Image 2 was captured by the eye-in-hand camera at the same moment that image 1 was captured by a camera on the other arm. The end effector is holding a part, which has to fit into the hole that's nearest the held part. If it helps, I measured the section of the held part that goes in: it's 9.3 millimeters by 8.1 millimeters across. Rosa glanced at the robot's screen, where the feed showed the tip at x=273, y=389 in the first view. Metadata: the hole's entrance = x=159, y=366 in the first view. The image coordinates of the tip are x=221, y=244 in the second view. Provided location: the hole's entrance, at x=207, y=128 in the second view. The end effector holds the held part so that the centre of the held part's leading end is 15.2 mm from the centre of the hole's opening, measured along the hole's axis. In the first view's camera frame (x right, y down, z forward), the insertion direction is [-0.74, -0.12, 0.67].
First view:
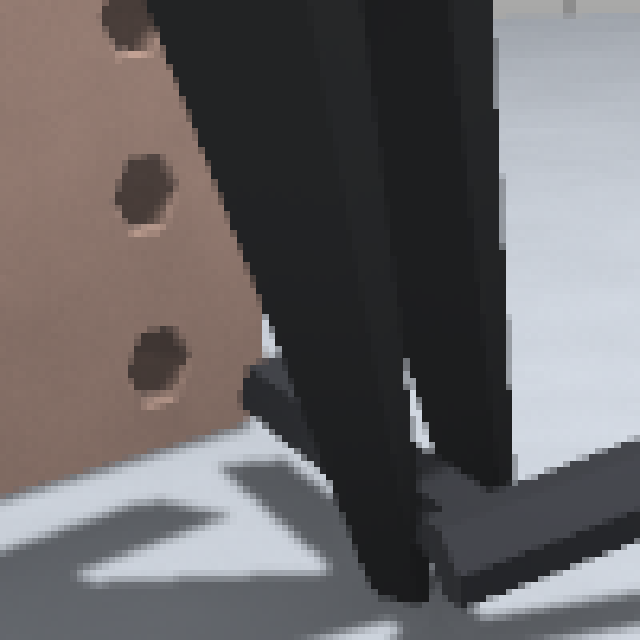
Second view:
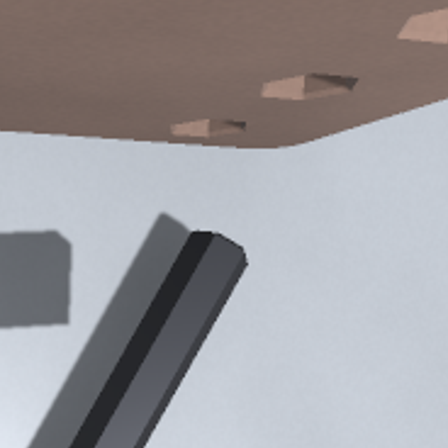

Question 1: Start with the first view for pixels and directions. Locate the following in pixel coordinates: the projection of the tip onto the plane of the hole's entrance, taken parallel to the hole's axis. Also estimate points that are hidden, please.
x=186, y=375

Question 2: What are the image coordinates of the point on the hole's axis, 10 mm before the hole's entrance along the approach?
x=216, y=375

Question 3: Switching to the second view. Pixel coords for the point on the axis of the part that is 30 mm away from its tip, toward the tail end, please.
x=117, y=429

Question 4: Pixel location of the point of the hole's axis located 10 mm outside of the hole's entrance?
x=203, y=203

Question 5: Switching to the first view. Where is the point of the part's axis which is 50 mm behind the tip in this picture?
x=410, y=490

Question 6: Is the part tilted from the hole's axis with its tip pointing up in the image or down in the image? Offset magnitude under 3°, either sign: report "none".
Up

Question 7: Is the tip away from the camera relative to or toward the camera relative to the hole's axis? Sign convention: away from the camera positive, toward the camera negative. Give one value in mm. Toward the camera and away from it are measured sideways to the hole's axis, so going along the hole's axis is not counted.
4.6

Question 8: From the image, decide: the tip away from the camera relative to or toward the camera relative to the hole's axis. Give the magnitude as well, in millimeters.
Away, 4.6 mm

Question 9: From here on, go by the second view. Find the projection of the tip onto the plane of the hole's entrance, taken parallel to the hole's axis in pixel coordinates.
x=228, y=133

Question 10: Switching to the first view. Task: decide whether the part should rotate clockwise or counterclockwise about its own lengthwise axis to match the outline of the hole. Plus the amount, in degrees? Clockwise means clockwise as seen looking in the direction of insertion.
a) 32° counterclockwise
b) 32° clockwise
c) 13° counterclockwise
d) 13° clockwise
d

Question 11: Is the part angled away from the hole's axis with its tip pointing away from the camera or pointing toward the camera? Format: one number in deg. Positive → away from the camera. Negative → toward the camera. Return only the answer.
28
